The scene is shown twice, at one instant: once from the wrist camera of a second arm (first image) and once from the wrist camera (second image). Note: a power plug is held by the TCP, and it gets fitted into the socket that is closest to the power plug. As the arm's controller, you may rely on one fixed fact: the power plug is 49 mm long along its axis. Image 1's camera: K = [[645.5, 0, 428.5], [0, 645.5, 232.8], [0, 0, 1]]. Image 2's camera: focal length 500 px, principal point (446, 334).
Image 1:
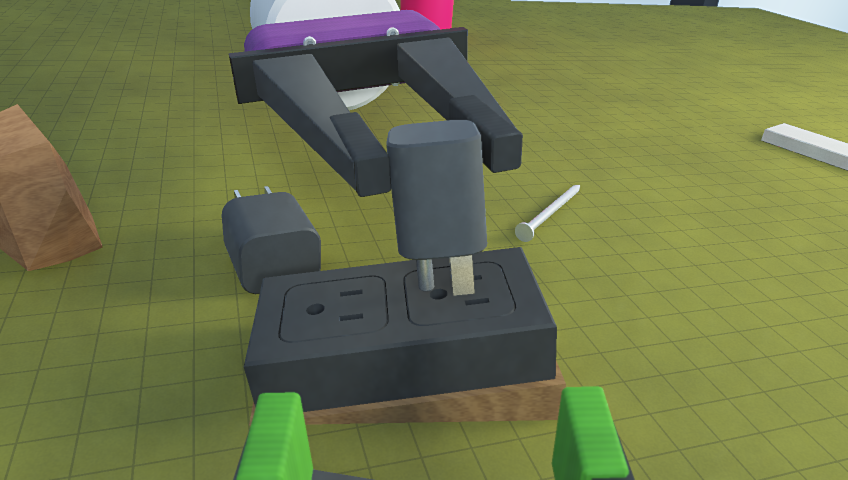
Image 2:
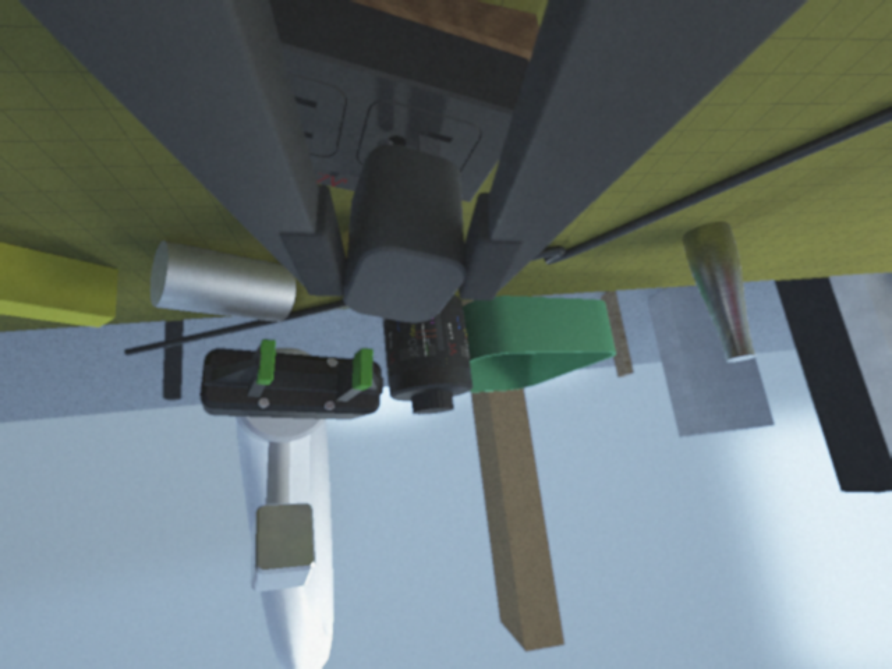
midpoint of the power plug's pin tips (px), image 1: (445, 287)
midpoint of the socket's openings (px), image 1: (457, 291)
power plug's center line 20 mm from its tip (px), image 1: (440, 226)
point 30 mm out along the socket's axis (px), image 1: (451, 206)
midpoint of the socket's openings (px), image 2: (416, 147)
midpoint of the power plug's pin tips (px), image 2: (404, 150)
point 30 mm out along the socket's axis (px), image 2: (410, 237)
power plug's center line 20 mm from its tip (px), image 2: (404, 202)
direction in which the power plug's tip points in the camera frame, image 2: [-0.03, -0.89, 0.46]
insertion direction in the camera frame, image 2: [0.03, -0.95, 0.32]
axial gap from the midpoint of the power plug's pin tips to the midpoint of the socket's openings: 2.2 mm
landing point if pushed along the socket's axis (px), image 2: (405, 144)
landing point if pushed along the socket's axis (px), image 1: (446, 292)

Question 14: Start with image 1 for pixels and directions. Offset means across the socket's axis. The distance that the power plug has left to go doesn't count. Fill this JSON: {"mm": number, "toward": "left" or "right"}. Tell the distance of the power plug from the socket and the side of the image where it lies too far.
{"mm": 3.5, "toward": "left"}

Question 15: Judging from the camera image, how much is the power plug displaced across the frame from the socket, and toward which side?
3.5 mm toward the left

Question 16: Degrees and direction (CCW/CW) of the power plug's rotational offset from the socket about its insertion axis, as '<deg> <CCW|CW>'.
3.5 CW

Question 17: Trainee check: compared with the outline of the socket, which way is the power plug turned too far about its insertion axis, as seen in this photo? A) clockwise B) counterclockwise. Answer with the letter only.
A

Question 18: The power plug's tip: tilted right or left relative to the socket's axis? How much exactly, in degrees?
0.4° right

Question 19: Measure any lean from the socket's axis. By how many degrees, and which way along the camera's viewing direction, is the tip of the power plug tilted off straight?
9.8° toward the camera

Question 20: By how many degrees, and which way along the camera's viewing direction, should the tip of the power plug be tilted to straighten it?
9.8° away from the camera
